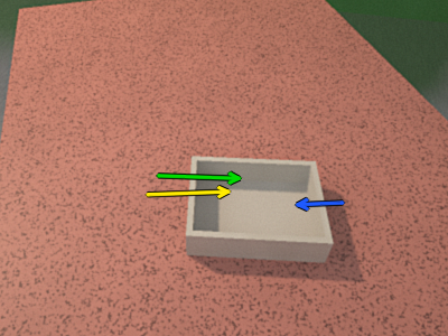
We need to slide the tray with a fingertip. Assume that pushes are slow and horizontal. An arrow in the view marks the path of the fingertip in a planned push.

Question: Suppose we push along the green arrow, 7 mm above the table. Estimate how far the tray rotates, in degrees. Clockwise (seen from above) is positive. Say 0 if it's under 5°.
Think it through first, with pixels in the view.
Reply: The push goes from (158, 175) to (238, 178).
In the view, it goes mostly right.
The center of mass is at (253, 208).
The push's line passes above the center of mass.
Pushing right, above the center of mass, turns it clockwise.
Answer: 28
